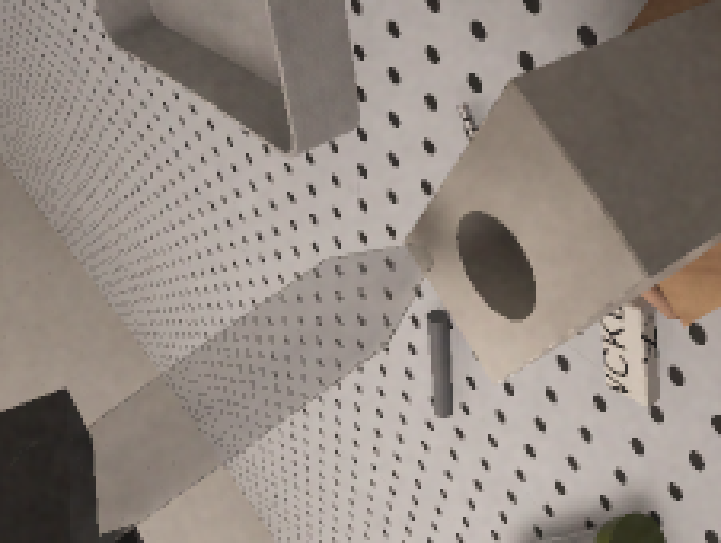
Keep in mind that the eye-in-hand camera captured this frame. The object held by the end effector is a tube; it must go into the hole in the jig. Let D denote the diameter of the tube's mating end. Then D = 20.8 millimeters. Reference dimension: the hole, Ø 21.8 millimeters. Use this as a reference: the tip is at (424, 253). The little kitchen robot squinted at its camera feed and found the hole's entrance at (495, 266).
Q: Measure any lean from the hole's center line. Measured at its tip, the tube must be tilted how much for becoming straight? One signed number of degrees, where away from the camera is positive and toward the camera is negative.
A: +4°

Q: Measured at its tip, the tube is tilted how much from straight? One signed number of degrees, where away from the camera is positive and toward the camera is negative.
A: -4°

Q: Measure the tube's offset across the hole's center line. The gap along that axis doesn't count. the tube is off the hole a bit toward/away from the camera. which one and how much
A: away, 17.9 mm

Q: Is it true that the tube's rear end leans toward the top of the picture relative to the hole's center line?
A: no
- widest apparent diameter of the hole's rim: 120 px
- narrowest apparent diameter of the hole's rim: 62 px
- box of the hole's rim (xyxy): [457, 211, 536, 320]
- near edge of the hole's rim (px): (525, 252)
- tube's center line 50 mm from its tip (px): (227, 393)
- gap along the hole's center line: 2.3 mm
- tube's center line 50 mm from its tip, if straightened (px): (214, 365)
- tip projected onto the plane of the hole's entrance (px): (433, 249)
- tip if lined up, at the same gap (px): (486, 271)
